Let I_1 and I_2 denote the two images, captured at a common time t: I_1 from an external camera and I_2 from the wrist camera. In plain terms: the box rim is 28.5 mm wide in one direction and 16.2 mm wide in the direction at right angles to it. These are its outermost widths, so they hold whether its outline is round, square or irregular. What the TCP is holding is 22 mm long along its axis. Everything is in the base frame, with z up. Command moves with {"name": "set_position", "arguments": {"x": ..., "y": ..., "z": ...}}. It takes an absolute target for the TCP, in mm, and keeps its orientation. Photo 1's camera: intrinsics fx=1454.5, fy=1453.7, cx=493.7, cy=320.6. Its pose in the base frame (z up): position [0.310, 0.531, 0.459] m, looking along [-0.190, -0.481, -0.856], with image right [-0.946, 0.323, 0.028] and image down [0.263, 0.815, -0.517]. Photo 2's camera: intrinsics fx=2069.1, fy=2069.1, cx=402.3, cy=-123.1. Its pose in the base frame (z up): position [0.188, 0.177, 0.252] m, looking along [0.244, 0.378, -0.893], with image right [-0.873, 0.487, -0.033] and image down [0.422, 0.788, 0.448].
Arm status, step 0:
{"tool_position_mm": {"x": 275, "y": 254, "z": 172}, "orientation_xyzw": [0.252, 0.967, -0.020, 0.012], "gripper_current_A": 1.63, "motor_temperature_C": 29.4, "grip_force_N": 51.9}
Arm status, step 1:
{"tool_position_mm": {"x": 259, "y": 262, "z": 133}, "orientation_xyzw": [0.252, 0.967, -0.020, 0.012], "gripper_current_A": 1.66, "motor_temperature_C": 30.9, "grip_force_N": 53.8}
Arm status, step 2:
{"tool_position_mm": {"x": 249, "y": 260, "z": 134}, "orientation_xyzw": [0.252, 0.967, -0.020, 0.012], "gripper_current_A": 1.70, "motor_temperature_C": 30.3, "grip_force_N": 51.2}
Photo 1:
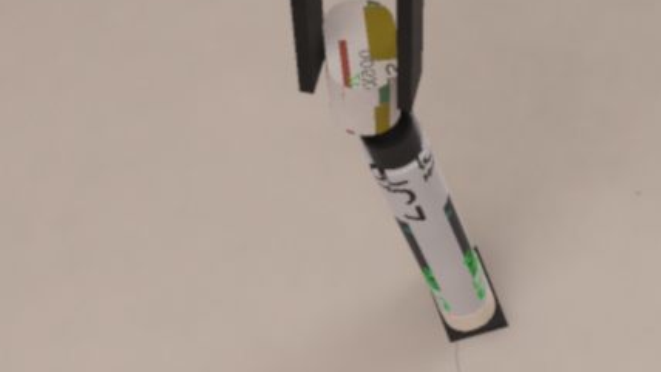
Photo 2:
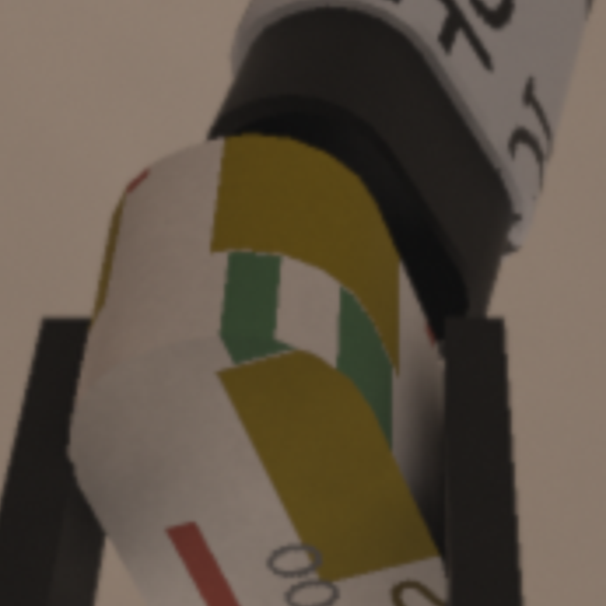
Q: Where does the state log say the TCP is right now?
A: {"x": 249, "y": 260, "z": 134}
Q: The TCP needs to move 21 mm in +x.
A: {"name": "set_position", "arguments": {"x": 270, "y": 260, "z": 134}}
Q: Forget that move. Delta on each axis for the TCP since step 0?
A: {"x": -26, "y": 6, "z": -38}
